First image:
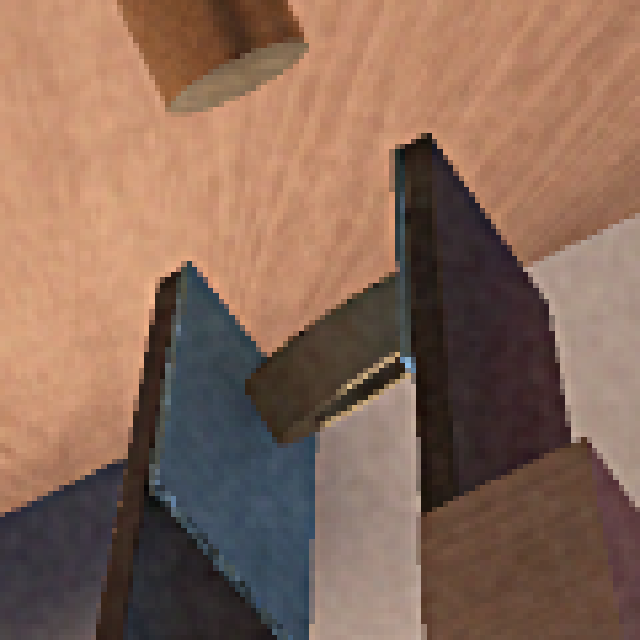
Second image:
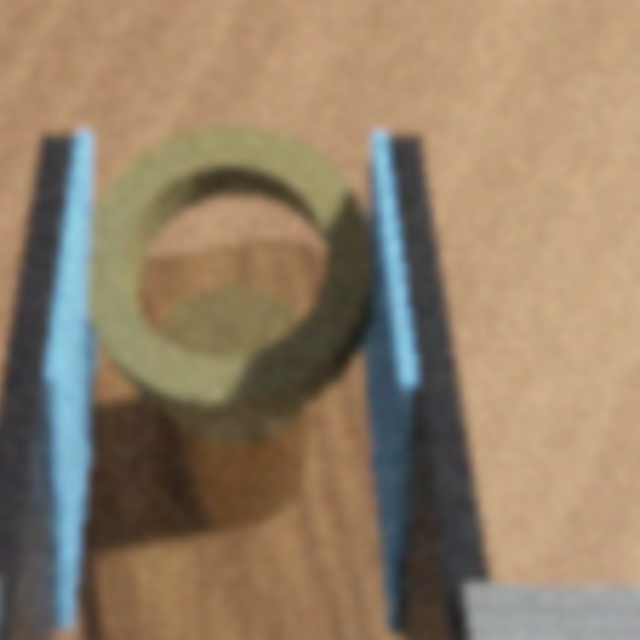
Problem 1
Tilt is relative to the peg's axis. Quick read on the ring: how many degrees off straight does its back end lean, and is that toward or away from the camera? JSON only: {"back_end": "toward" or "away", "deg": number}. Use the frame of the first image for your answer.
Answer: {"back_end": "toward", "deg": 3}
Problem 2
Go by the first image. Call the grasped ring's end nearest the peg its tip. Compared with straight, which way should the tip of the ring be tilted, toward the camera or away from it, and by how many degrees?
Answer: Toward the camera, 3°
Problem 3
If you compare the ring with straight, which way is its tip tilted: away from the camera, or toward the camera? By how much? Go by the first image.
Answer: Away from the camera, 3 degrees
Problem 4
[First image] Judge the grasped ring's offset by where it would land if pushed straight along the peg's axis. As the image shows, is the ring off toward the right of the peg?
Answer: No
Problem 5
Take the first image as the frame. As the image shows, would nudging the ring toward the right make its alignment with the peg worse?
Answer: No
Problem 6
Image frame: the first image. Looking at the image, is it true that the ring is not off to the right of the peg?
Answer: Yes
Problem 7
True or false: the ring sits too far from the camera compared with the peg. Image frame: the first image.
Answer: False
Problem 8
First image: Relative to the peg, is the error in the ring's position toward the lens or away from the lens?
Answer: Toward the lens
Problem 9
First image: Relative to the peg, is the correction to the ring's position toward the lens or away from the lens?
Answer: Away from the lens
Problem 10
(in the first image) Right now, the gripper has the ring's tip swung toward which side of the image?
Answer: Left
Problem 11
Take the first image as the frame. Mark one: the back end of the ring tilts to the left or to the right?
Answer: right
